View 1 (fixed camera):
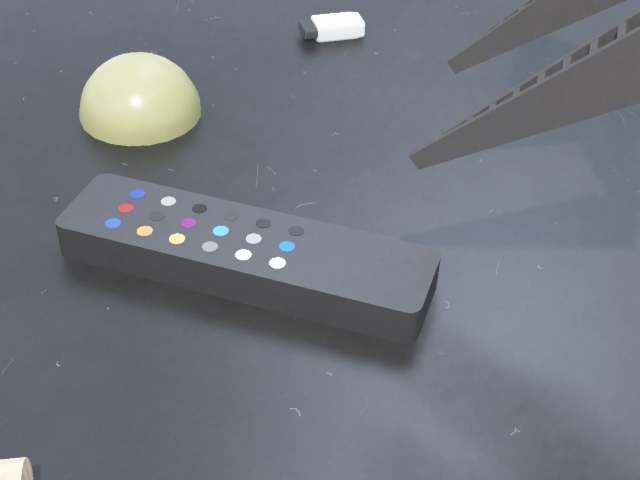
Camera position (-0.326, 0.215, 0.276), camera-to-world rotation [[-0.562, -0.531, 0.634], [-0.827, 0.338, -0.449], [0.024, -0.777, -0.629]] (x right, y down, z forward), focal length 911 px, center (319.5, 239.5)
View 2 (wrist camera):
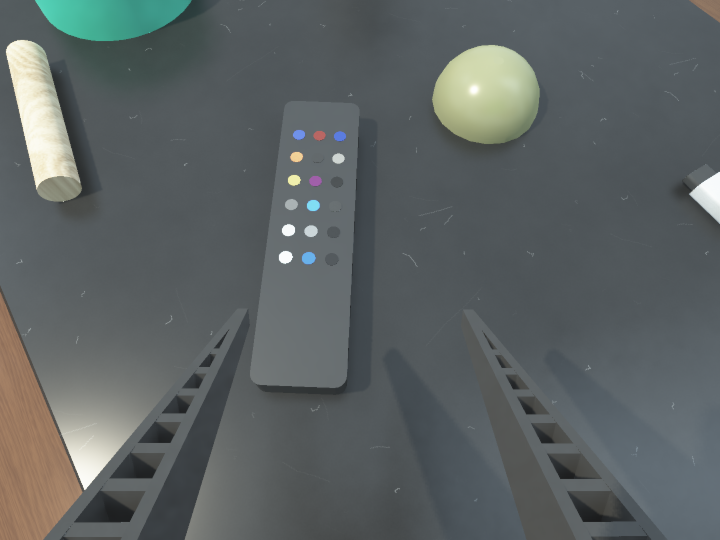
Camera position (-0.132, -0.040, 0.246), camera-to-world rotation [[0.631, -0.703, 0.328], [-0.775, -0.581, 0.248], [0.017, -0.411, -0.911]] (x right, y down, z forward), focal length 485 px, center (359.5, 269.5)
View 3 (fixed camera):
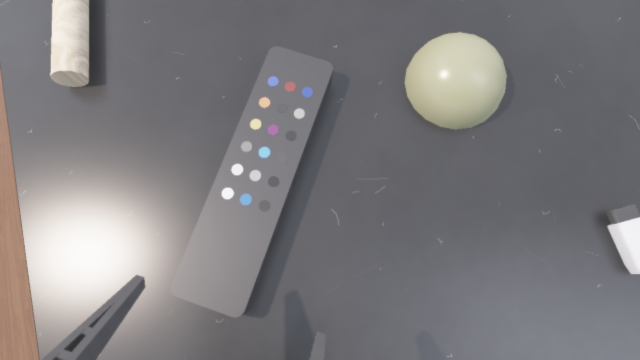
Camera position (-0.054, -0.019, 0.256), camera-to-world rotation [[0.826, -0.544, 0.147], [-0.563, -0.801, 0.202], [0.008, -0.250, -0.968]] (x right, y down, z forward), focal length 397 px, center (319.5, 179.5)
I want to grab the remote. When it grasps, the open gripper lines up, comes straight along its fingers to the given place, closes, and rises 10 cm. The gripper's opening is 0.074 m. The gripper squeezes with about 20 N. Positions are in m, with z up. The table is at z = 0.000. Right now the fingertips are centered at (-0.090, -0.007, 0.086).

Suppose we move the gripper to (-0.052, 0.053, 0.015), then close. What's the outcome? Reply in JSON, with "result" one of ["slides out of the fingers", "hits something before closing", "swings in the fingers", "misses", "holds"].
{"result": "holds"}
